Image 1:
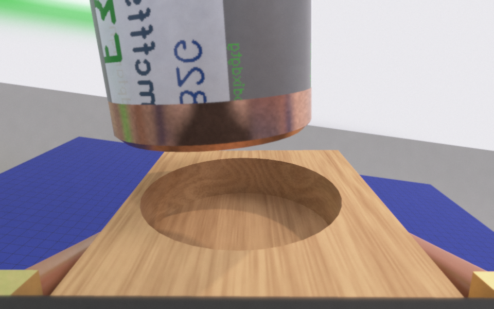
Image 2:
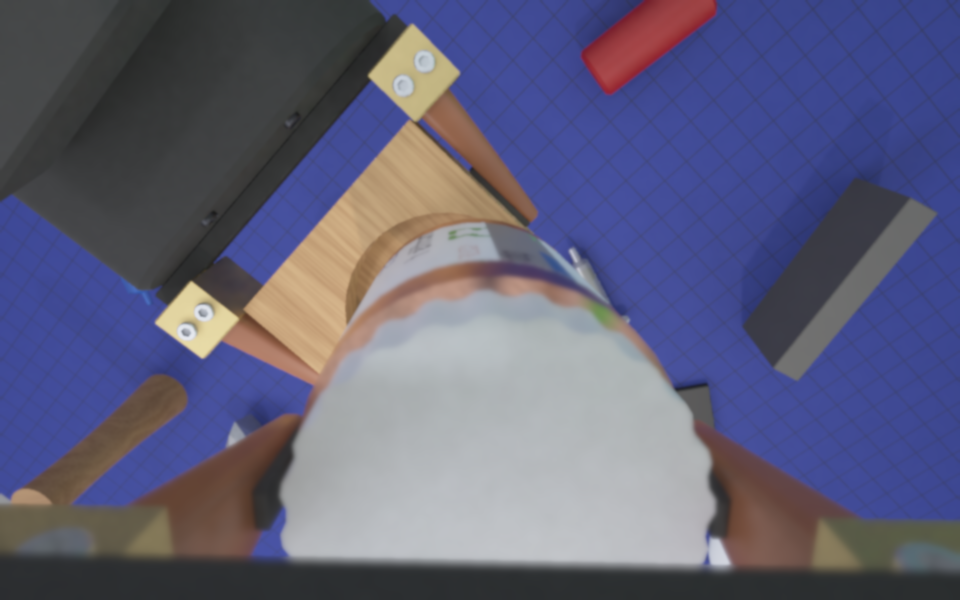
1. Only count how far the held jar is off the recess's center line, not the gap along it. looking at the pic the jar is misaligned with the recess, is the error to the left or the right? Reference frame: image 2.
to the right
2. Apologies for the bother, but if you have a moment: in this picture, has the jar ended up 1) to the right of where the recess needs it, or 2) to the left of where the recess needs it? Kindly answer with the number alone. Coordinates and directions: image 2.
1
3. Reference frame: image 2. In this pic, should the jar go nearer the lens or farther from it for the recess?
Farther
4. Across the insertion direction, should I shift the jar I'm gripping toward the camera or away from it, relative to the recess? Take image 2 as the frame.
I should shift it away from the camera.
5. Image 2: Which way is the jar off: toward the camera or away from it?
Toward the camera, 3.7 mm.
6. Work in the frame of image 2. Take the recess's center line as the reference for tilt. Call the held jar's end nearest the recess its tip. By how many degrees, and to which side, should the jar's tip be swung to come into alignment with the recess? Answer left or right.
3.6 degrees, right
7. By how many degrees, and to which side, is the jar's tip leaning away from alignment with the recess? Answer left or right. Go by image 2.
3.6 degrees, left
